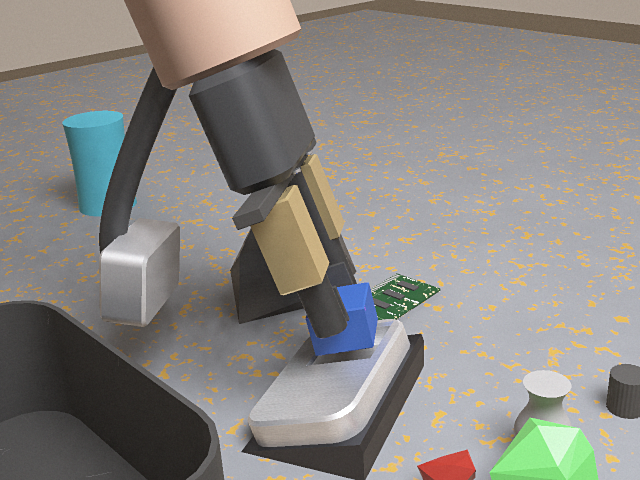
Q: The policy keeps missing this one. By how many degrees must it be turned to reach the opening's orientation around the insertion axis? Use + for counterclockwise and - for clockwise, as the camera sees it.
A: -15°

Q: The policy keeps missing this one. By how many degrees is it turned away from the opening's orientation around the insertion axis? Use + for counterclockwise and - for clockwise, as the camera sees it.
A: 15°

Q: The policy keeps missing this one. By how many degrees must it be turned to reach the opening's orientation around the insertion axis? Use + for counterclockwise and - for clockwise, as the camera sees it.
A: -15°

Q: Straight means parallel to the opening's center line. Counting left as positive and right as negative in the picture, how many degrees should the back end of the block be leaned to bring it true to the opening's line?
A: 6°

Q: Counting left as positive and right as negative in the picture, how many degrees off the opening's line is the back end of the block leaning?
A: -6°

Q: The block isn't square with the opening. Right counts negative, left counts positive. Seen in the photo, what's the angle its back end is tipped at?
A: -6°

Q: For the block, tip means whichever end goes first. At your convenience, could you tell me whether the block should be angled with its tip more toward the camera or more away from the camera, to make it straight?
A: Toward

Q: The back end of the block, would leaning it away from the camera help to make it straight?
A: Yes
